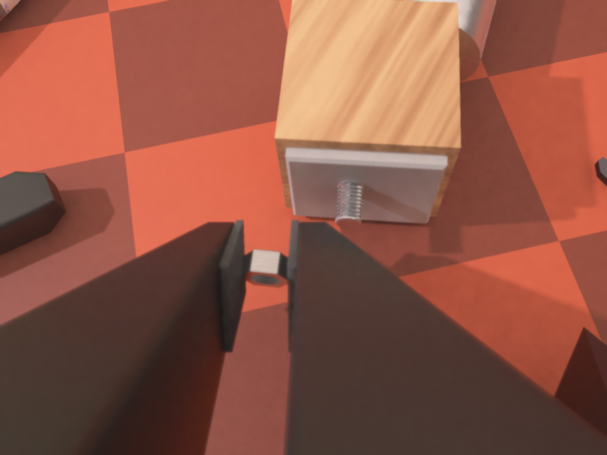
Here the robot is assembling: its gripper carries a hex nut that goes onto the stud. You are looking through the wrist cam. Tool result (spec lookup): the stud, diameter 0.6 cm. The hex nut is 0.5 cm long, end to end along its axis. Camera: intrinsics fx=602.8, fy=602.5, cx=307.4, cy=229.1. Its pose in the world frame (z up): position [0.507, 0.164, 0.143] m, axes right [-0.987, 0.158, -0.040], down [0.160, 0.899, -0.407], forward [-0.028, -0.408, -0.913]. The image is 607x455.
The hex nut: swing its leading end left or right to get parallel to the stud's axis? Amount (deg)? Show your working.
Leading end at x=268, y=257
10 mm back along its center line: x=262, y=301
If it were straight, that would be at x=262, y=301
The difference has a component of 1.0 px left
At about 4.76 px/mm, that's 1.0 / 4.76 = 0.2 mm
Its tail end leans asin(0.2 / 10) = 1° that way, so its leading end points right
So: Left, 1 degree
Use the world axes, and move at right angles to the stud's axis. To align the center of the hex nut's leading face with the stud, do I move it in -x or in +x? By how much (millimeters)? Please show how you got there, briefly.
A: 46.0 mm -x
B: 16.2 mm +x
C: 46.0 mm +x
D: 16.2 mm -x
Move right ≈ 16.7 mm, along [-0.97, 0.24, -0.07]
Move away from the camera ≈ -0.4 mm, along [0.07, -0.02, -1.00]
x: 16.7 × -0.97 + -0.4 × 0.07 = -16.2 mm
So: D
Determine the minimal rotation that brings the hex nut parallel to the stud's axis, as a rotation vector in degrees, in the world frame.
[1, 0, 1]
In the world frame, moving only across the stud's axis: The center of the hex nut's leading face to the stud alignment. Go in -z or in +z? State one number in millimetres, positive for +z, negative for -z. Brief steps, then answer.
Move right ≈ 16.7 mm, along [-0.97, 0.24, -0.07]
Move away from the camera ≈ -0.4 mm, along [0.07, -0.02, -1.00]
z: 16.7 × -0.07 + -0.4 × -1.0 = -0.8 mm
So: -0.8
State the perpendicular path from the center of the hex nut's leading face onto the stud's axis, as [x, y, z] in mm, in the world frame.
[-16.2, 4.1, -0.8]
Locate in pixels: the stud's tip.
x=348, y=223
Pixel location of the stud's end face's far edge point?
x=346, y=228
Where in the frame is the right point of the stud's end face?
x=361, y=224
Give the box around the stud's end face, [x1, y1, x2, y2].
[335, 218, 360, 229]
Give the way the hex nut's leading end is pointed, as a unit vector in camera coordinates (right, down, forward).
[0.11, -0.92, 0.39]
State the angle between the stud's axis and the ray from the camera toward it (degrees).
65 degrees
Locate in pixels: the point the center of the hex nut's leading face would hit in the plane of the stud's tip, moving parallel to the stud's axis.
x=273, y=217
